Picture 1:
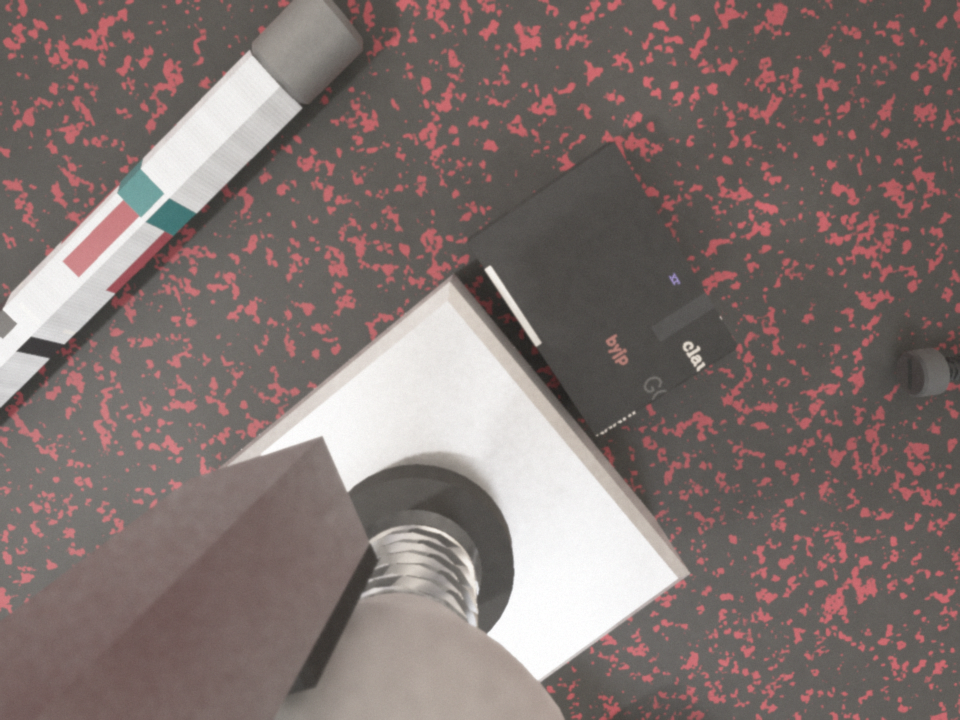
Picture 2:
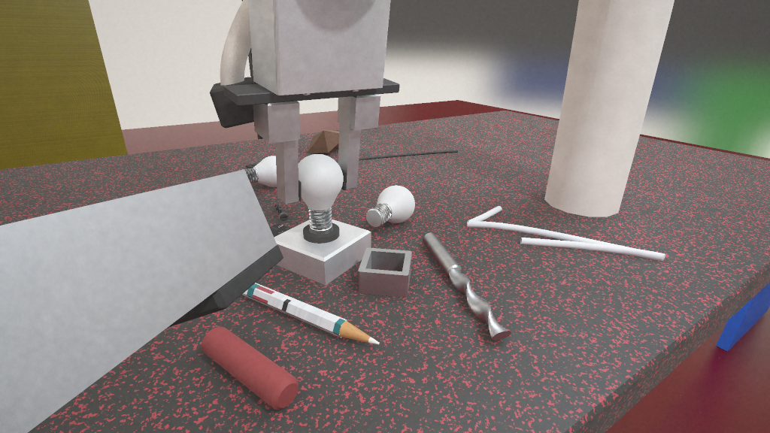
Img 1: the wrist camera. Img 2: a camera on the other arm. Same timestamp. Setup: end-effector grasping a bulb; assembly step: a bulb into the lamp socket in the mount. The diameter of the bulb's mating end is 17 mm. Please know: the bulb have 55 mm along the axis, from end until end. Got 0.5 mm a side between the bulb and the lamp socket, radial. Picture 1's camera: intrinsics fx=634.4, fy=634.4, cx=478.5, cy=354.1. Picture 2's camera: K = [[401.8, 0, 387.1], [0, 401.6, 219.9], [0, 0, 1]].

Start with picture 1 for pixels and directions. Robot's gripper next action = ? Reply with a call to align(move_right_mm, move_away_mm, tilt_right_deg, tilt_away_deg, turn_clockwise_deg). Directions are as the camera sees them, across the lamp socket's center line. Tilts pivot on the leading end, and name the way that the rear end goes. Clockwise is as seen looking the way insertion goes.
align(-0.1, 0.0, 0, 0, 0)
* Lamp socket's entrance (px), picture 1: (414, 572)
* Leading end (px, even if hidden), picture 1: (414, 579)
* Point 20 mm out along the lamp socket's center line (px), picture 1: (397, 674)
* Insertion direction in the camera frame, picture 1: [-0.01, -0.19, 0.98]
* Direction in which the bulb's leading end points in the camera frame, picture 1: [-0.01, -0.19, 0.98]
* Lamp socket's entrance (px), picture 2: (321, 229)
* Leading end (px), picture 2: (321, 227)
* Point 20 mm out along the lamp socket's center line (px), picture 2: (319, 204)
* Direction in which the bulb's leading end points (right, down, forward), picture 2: [-0.02, 0.91, 0.42]
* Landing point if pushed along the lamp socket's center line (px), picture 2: (321, 229)
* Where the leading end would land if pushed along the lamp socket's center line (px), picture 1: (415, 572)
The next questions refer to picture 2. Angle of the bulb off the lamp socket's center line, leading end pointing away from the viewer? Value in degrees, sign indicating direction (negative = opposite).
0
